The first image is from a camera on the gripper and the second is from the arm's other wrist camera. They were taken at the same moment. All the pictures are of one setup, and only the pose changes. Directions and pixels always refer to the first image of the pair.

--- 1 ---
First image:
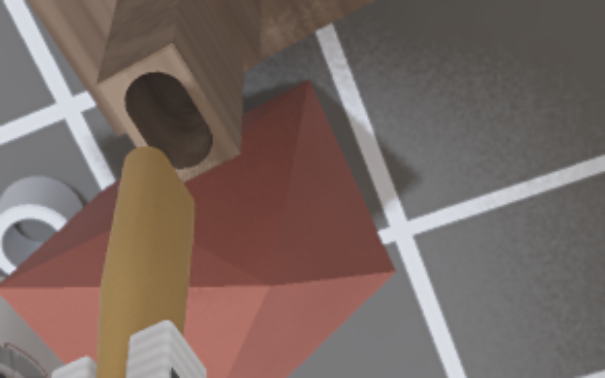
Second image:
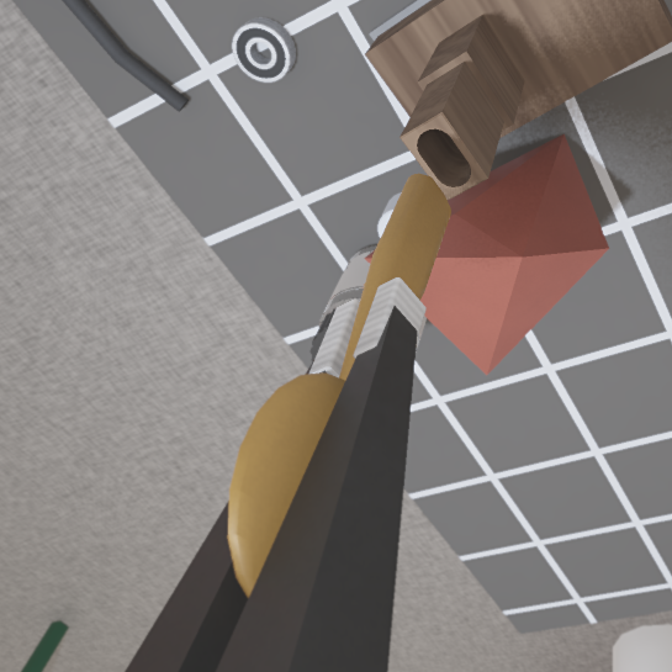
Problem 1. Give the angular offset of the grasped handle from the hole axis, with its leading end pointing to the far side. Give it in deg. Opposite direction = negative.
0
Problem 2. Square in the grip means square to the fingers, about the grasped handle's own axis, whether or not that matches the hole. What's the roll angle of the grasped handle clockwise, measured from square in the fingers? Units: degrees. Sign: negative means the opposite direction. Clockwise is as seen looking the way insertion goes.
0

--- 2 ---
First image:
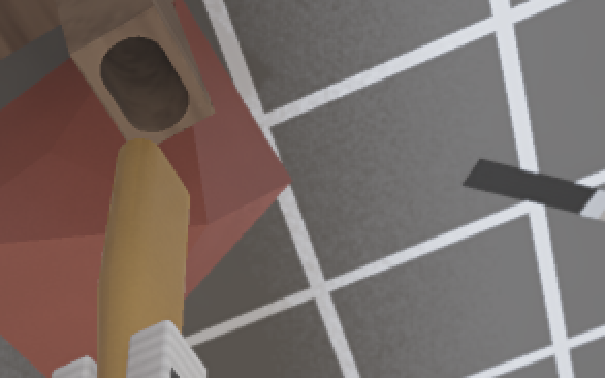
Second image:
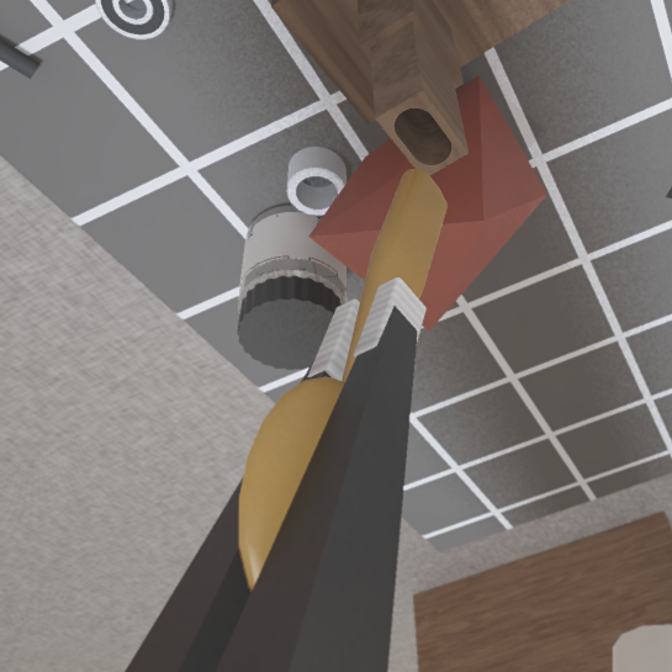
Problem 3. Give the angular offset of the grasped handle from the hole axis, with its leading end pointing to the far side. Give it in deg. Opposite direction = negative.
+10
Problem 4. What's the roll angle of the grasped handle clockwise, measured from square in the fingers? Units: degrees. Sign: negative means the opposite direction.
0

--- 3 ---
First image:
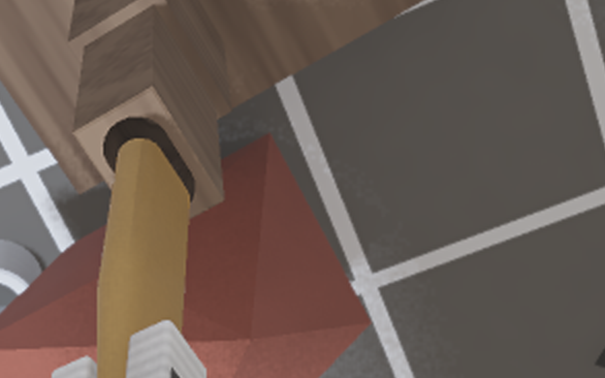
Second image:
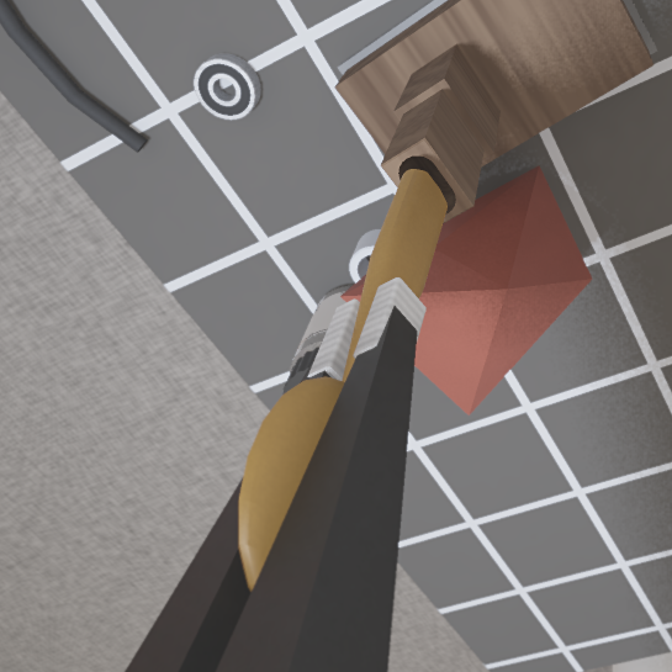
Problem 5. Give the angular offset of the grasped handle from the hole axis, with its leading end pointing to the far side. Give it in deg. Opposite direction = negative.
-5
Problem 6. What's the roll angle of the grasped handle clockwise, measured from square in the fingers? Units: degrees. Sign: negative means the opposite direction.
0
